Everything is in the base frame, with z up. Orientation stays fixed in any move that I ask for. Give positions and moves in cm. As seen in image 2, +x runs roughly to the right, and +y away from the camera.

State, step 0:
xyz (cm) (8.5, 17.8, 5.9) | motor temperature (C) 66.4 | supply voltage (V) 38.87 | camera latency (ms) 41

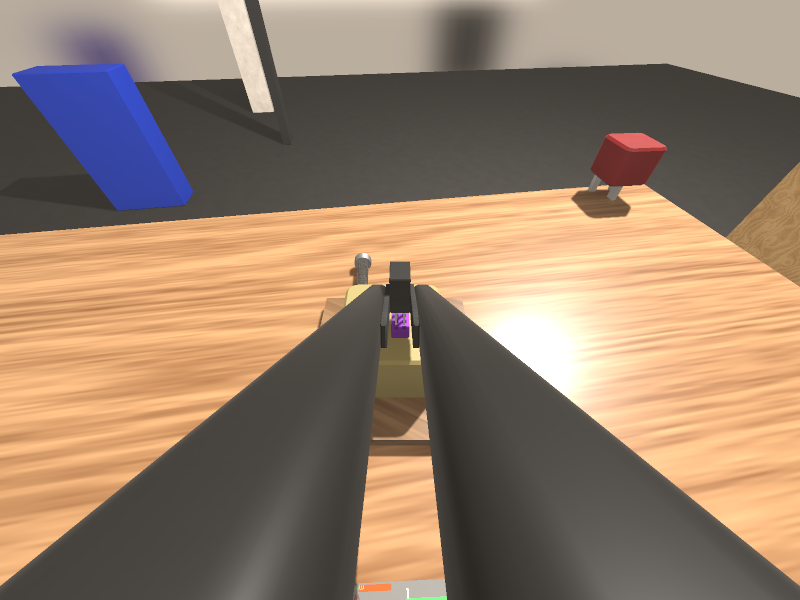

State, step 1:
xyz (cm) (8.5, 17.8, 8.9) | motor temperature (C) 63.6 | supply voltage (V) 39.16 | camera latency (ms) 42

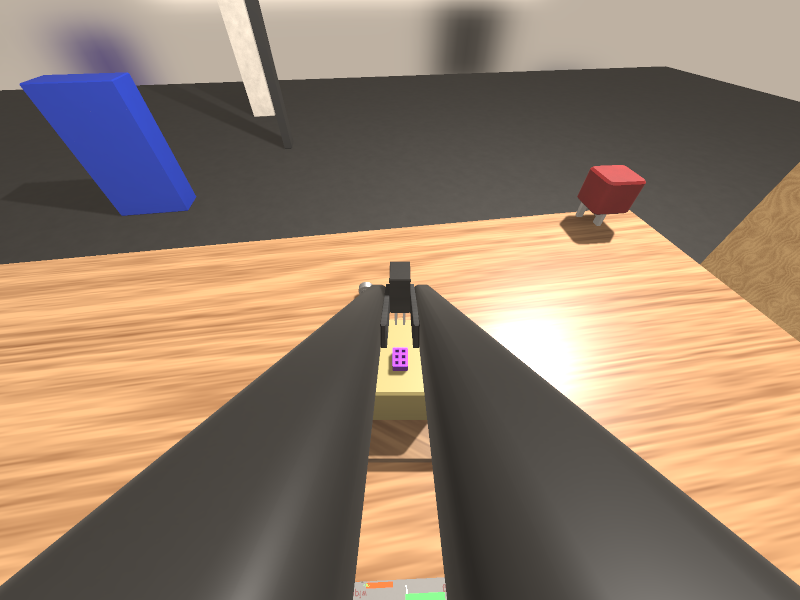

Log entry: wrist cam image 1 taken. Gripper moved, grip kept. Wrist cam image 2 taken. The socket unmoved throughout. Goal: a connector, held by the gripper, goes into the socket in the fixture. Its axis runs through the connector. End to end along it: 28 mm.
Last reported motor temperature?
63.6 C
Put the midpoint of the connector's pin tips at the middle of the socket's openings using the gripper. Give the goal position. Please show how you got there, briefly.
Now at (8.5, 17.8, 8.9)
Move by (0.0, -0.1, -3.1)
x: 8.5 + 0.0 = 8.5
y: 17.8 - 0.1 = 17.7
z: 8.9 - 3.1 = 5.8
Answer: (8.5, 17.7, 5.8)
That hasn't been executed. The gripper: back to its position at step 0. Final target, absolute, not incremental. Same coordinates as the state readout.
(8.5, 17.8, 5.9)
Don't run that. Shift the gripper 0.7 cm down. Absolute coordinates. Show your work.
Now at (8.5, 17.8, 8.9)
Move by (0.0, 0.0, -0.7)
x: 8.5 + 0.0 = 8.5
y: 17.8 + 0.0 = 17.8
z: 8.9 - 0.7 = 8.2
Answer: (8.5, 17.8, 8.2)
